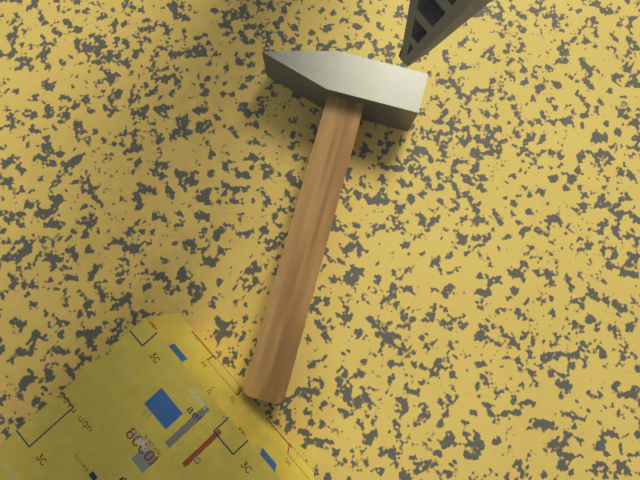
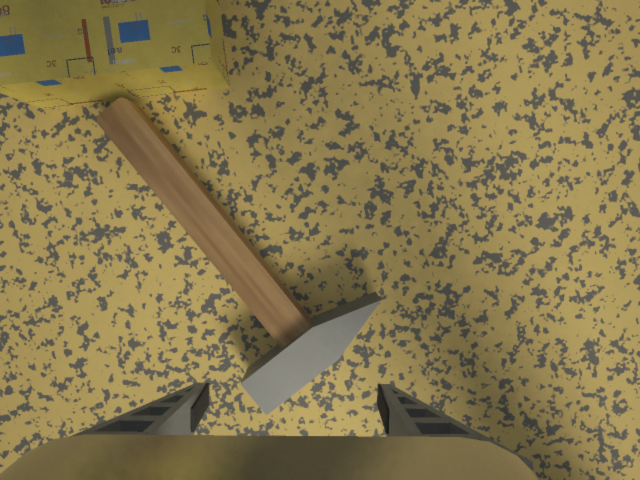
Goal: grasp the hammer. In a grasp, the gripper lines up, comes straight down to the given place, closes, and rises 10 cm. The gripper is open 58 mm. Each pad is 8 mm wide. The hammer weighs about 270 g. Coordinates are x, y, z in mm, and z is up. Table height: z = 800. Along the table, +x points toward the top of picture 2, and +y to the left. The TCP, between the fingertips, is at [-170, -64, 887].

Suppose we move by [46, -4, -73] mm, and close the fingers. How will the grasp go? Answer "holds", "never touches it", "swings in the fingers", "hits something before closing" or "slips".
hits something before closing
